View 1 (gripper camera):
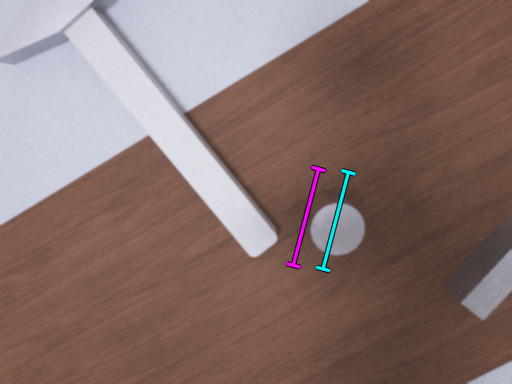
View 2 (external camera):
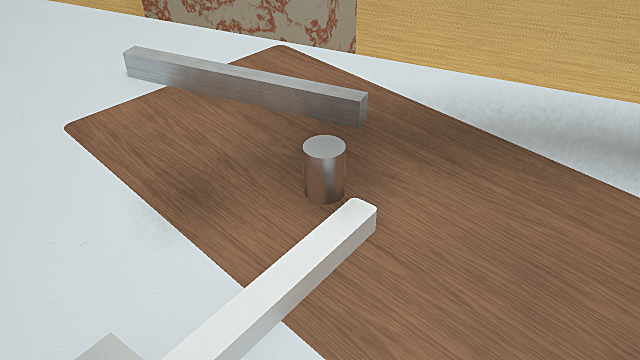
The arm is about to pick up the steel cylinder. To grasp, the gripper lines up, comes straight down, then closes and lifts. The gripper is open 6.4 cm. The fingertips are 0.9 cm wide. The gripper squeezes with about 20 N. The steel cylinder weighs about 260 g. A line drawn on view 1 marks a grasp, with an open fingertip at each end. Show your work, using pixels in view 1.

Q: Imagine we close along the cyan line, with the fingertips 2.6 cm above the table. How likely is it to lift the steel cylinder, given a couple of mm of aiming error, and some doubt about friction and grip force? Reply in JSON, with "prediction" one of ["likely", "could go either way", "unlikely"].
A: Open fingertips: (323, 268) and (348, 172)
Way in: clear.
The fingers overlap it by 1.6 cm from their tips.
Width at the pads: 3.0 cm
Once gripped, the pads press on it head-on.
Weight: about 260 g
Center of mass: (331, 220), 0.1 cm horizontally from the middle of where it's gripped
The pads can hold that.
Answer: {"prediction": "likely"}
